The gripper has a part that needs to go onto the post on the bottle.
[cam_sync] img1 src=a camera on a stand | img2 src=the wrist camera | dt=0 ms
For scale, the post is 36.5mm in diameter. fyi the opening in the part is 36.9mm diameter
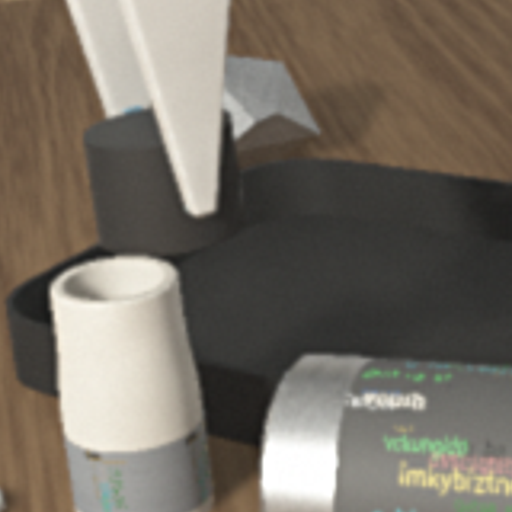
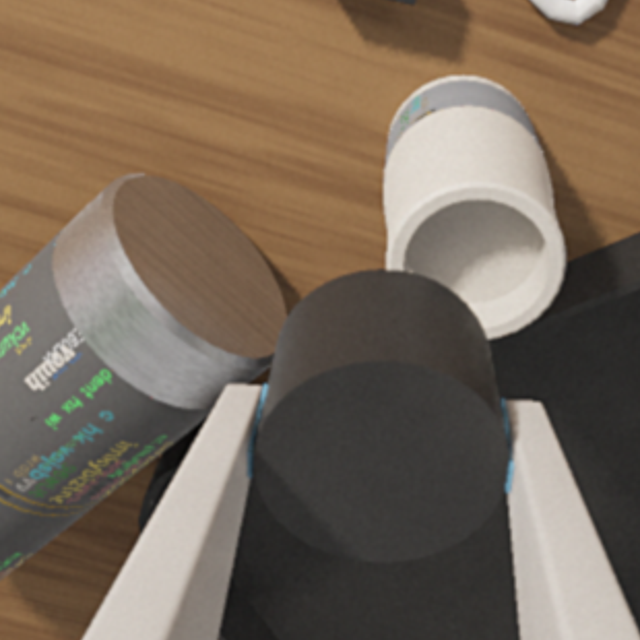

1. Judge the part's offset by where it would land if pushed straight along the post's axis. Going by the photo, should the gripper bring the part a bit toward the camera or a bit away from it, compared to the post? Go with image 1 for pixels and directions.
A bit away from the camera, 12.8 mm.

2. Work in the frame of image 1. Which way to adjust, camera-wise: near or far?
Far.

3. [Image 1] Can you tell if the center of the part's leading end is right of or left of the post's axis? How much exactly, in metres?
right, 0.0183 m

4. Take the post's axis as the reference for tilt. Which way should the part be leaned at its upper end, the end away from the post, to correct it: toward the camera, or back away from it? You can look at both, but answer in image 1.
Toward the camera

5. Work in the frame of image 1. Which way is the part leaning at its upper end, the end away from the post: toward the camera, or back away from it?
Back away from it
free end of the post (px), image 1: [113, 280]
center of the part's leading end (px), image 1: [172, 230]
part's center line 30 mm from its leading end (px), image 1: [157, 127]
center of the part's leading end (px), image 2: [382, 363]
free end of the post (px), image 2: [476, 266]
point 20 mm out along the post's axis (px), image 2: [482, 316]
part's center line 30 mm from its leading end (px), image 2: [381, 467]
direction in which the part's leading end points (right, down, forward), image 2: [0.00, -0.44, 0.90]
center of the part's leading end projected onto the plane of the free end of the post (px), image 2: [385, 317]
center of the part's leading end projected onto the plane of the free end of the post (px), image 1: [180, 287]

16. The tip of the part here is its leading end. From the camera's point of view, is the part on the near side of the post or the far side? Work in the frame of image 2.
The far side.

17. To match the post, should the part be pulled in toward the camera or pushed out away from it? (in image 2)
Pulled in
